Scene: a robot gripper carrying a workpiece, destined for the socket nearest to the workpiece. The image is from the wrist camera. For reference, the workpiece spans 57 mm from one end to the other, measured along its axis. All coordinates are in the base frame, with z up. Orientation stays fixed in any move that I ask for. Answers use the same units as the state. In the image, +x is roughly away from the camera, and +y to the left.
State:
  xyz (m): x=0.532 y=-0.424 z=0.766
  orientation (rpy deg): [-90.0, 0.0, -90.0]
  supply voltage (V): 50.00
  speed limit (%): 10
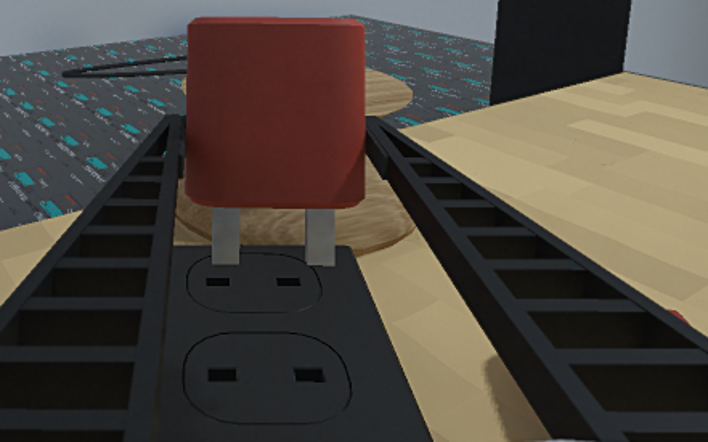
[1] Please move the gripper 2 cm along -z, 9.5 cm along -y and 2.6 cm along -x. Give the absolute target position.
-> x=0.506 y=-0.519 z=0.746

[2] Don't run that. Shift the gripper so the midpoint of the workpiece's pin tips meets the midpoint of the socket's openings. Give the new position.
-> x=0.538 y=-0.424 z=0.732
